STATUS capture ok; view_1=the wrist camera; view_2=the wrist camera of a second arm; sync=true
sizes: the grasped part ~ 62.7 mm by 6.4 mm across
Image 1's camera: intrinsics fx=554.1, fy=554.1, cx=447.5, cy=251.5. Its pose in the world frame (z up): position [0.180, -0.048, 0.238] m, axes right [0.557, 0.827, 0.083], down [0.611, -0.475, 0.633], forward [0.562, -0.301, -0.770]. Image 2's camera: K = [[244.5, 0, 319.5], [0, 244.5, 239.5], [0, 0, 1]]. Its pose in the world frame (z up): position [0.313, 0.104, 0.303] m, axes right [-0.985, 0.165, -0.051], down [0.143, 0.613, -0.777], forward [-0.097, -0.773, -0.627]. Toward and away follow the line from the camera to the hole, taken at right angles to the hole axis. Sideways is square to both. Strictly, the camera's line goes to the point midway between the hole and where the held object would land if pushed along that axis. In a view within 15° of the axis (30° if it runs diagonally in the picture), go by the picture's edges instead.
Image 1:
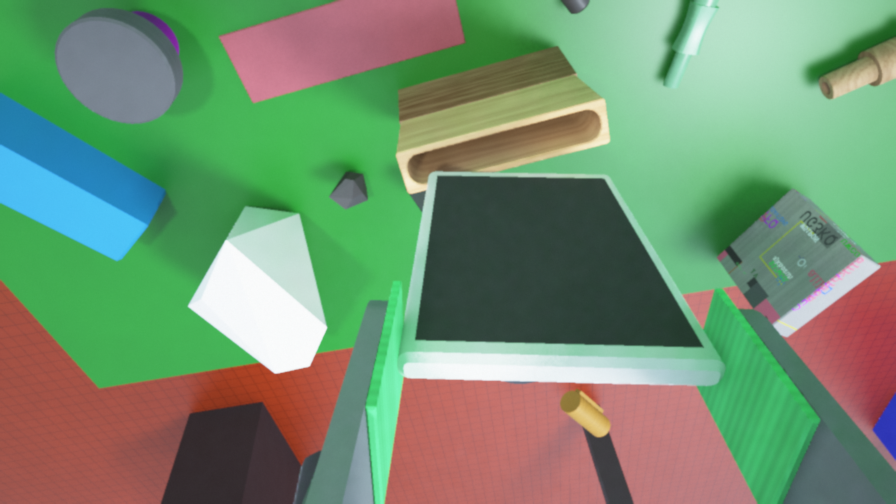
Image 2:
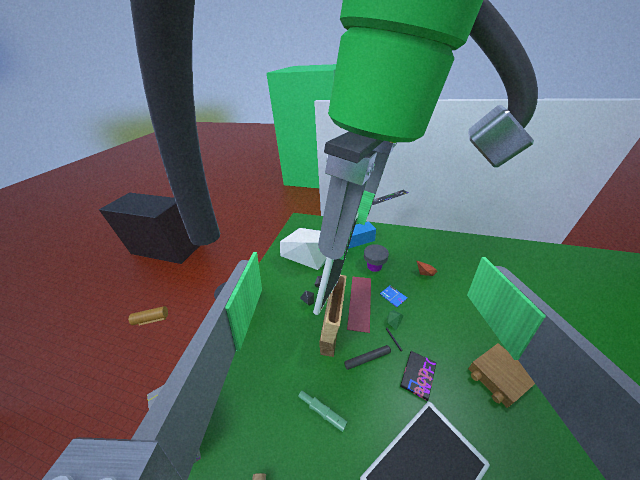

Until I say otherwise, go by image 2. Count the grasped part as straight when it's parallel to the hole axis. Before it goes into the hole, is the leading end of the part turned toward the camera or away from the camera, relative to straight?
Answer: toward
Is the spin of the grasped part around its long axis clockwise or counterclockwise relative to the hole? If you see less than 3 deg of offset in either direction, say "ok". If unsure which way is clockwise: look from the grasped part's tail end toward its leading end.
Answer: Clockwise
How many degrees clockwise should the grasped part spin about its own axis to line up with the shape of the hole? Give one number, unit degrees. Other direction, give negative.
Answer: -15
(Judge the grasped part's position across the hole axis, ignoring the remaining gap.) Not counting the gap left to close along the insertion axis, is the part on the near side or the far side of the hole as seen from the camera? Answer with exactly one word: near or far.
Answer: near
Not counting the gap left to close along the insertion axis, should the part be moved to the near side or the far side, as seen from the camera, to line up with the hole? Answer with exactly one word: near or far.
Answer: far
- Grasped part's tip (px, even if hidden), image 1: x=518, y=180
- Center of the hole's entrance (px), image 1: x=503, y=148
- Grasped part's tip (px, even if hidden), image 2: x=326, y=295
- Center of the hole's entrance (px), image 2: x=337, y=296
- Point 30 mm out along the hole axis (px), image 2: x=342, y=280
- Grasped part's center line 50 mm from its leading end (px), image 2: x=335, y=263
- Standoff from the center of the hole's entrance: 2.1 mm
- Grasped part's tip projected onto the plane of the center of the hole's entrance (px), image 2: x=326, y=296
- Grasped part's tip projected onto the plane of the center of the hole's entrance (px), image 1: x=517, y=178
